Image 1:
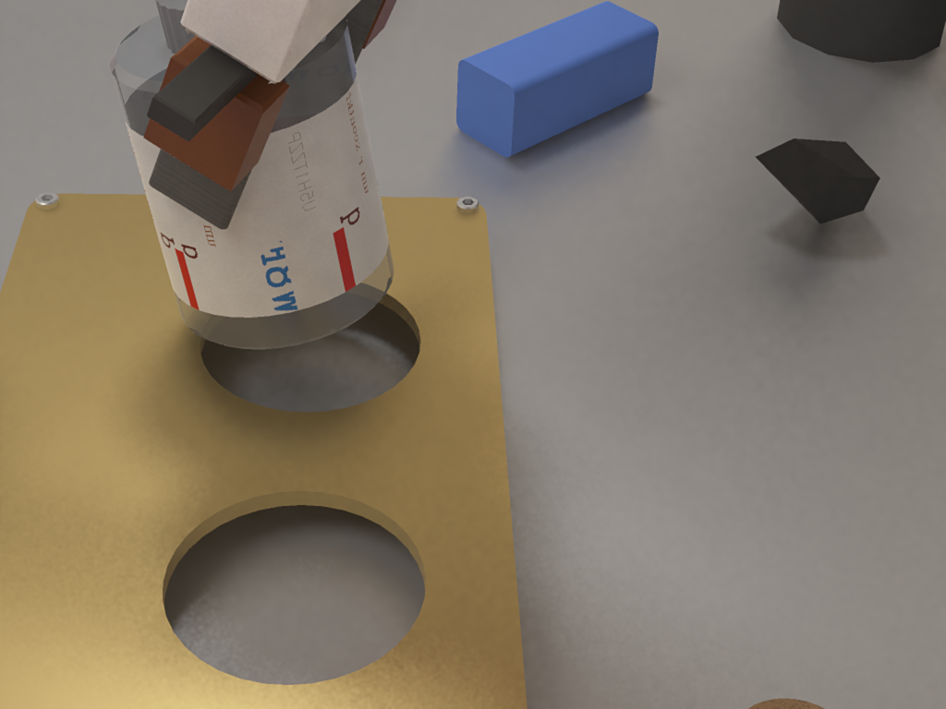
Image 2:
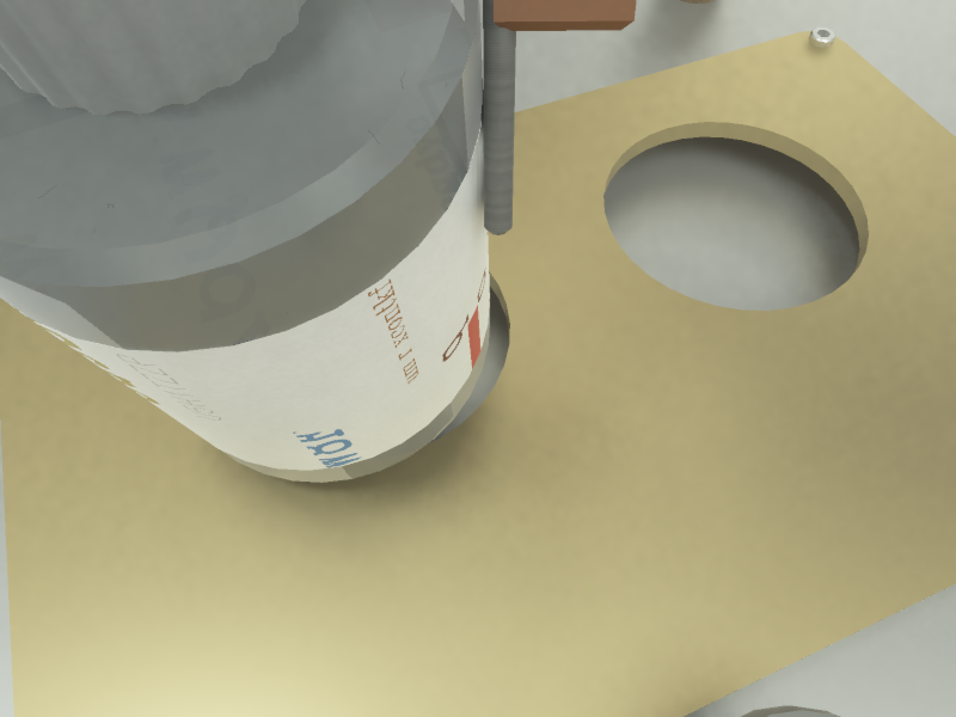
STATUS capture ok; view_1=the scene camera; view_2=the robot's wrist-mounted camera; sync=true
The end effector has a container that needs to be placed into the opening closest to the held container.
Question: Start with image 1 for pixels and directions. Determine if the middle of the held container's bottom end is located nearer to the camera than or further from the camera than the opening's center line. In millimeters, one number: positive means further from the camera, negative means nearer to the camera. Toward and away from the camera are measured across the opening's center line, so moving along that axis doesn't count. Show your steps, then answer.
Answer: Image 1: leading end at x=288, y=291, opening at x=311, y=340
Image 2: leading end at x=333, y=329, opening at x=366, y=329
Let g be the gap along the axis, d the offset away from image 1's camera, and s the offset to the right in image 1
s ≈ -5.6 mm
In image 1 it looks 13.1 mm out along the axis: 0.79 g + 0.62 d + 0.01 s = 13.1
In image 2 it looks -5.7 mm across the axis (right is positive): -0.99 d - 0.17 s = -5.7
Solving: g = 11.4 mm, d = 6.7 mm
Answer: 6.7
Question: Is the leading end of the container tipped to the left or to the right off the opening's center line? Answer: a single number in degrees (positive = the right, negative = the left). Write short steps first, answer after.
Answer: Leading end at x=288, y=291
30 mm back along its center line: x=264, y=193
If it were straight, that would be at x=284, y=197
The difference has a component of 19.2 px to the left
At about 3.95 px/mm, that's 19.2 / 3.95 = 4.9 mm
Its top leans asin(4.9 / 30) = 9° that way, so its leading end points to the right
Answer: 9
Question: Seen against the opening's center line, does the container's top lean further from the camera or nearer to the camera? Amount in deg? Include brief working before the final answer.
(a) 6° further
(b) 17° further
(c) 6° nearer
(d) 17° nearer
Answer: Leading end at x=288, y=291
30 mm back along its center line: x=264, y=193
If it were straight, that would be at x=284, y=197
The difference has a component of 6.3 px further from the camera
At about 2.14 px/mm, that's 6.3 / 2.14 = 2.9 mm
Its top leans asin(2.9 / 30) = 6° that way, so its leading end points nearer to the camera
Answer: a
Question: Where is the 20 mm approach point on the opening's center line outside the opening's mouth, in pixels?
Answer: x=309, y=279
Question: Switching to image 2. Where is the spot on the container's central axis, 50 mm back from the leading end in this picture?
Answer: x=242, y=156
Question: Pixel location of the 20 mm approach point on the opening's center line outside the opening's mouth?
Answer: x=349, y=265
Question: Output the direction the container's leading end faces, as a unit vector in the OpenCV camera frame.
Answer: [0.03, 0.37, 0.93]
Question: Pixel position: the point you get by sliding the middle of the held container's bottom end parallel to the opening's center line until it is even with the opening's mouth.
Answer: x=344, y=362
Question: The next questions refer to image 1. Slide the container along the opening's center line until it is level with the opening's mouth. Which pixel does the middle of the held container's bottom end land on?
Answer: x=289, y=325
